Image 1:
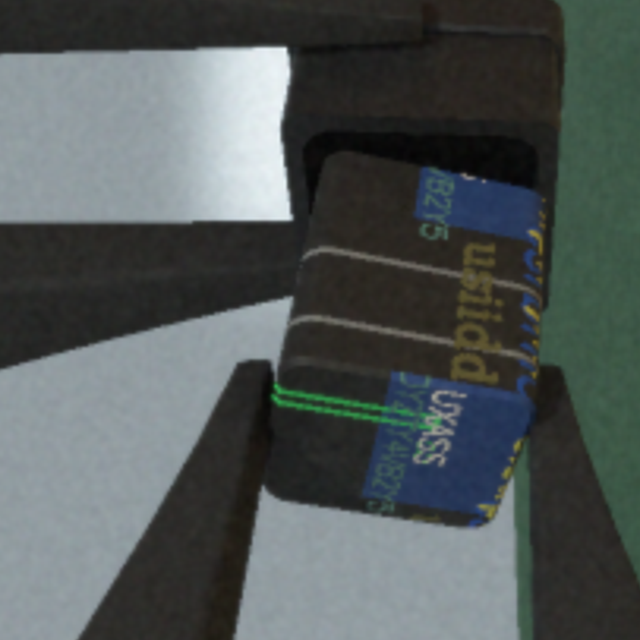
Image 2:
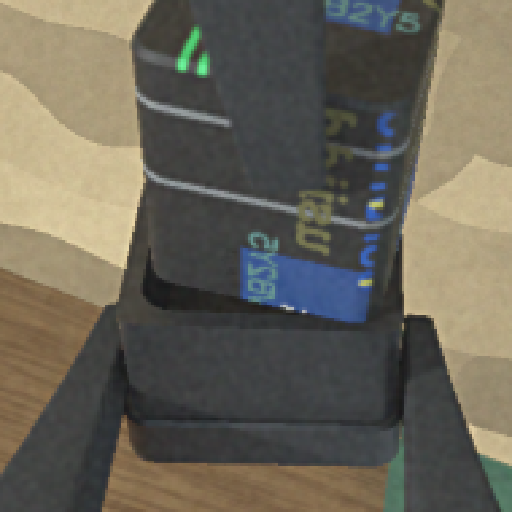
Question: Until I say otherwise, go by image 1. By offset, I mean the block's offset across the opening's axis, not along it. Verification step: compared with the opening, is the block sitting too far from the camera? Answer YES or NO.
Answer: YES

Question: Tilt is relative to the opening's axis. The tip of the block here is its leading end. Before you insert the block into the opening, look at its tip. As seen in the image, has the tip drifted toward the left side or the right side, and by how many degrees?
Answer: The right side, 3 degrees

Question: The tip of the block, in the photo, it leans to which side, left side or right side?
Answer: right

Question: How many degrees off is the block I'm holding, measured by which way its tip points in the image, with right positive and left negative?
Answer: 3°

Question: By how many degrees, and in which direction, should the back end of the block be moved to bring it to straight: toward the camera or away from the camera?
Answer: 3°, toward the camera

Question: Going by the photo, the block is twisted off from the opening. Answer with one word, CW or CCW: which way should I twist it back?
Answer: CCW

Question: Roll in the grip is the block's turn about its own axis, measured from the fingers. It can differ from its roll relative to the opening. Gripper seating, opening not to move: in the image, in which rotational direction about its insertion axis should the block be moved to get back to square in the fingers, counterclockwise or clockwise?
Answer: Counterclockwise

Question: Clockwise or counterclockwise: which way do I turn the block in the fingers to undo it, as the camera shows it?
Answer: counterclockwise

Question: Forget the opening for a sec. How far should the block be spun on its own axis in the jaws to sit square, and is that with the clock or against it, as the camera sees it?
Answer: 11 degrees against the clock
